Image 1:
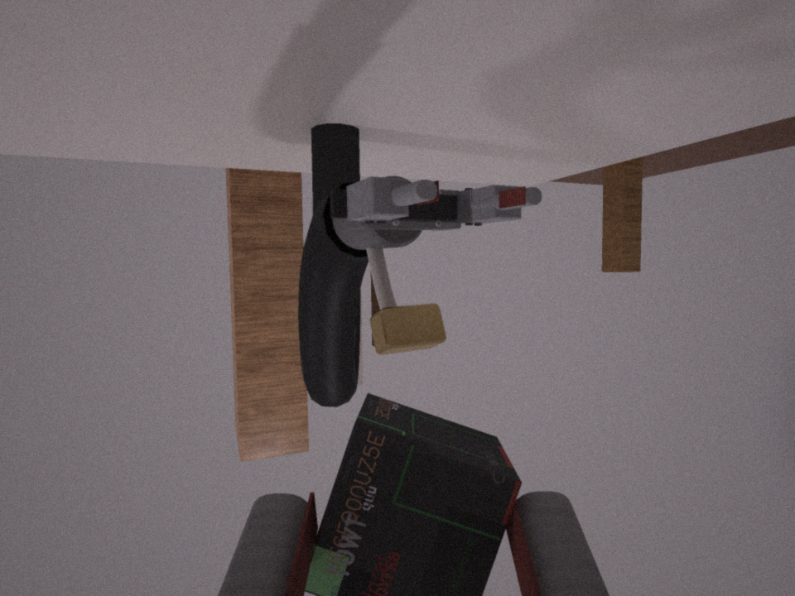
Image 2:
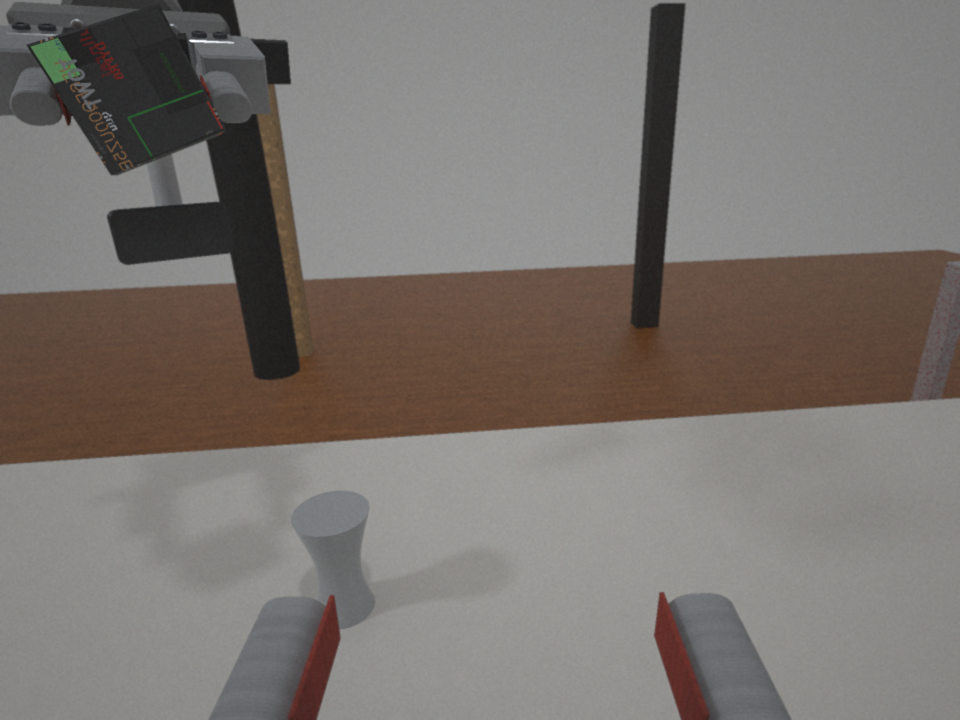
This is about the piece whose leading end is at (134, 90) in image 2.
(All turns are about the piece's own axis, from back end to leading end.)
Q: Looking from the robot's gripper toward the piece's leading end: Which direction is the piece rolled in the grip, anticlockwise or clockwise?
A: clockwise
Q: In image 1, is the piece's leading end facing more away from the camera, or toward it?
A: away
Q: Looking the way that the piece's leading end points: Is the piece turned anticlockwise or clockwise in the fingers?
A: clockwise
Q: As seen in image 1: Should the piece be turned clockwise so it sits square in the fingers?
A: no
